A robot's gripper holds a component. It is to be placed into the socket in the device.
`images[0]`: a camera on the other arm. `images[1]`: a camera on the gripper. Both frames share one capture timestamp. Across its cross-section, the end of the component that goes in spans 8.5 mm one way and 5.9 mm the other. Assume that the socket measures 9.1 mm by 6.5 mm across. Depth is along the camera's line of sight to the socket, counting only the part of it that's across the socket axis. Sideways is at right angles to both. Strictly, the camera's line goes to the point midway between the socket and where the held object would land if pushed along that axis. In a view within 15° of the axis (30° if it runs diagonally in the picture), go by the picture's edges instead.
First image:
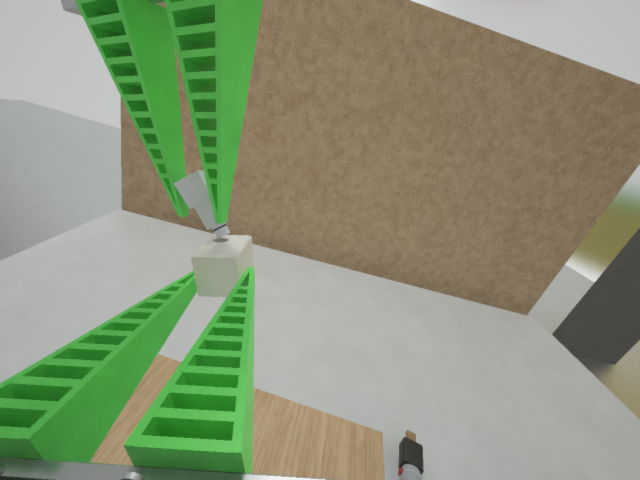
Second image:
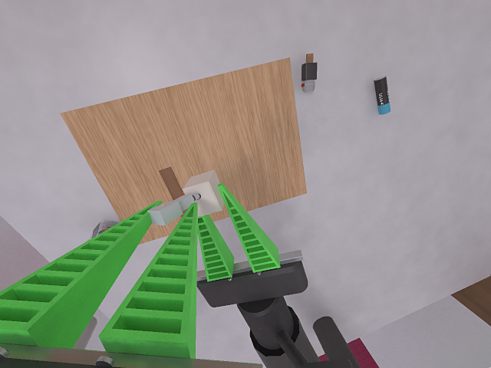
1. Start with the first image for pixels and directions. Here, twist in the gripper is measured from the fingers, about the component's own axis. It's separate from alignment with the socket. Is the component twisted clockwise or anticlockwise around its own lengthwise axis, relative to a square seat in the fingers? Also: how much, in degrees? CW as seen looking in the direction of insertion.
21° anticlockwise

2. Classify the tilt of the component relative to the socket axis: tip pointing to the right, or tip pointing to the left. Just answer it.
right

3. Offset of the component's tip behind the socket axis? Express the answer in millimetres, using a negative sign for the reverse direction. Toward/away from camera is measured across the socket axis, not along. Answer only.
+1

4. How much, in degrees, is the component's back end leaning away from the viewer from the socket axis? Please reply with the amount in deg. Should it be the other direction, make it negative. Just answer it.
+21

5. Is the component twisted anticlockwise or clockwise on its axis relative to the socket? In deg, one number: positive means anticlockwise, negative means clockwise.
+1
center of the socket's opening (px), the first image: (220, 240)
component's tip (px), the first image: (224, 235)
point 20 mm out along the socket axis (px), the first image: (216, 206)
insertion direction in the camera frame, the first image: [-0.02, 0.92, 0.39]
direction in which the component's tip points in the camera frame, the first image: [0.44, 0.88, 0.17]
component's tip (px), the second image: (196, 195)
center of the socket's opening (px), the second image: (195, 196)
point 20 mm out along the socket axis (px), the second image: (188, 210)
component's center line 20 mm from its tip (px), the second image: (176, 206)
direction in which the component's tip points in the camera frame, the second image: [0.55, -0.36, 0.76]
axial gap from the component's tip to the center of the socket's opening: 2 mm
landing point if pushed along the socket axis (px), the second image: (196, 194)
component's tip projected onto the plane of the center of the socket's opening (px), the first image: (224, 239)
